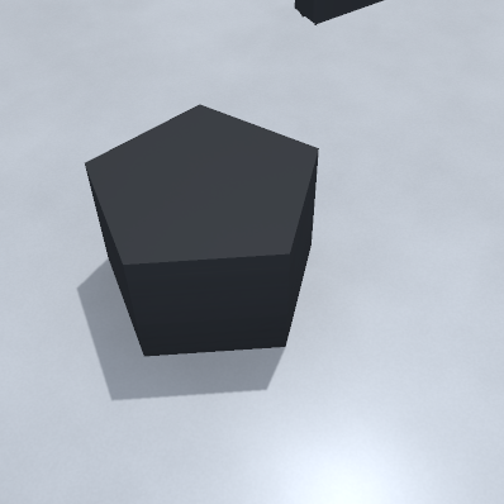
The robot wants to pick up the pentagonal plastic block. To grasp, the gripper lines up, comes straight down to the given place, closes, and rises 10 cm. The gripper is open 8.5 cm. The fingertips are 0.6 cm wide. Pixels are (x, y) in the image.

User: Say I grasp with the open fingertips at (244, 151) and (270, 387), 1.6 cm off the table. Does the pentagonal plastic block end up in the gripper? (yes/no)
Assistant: yes
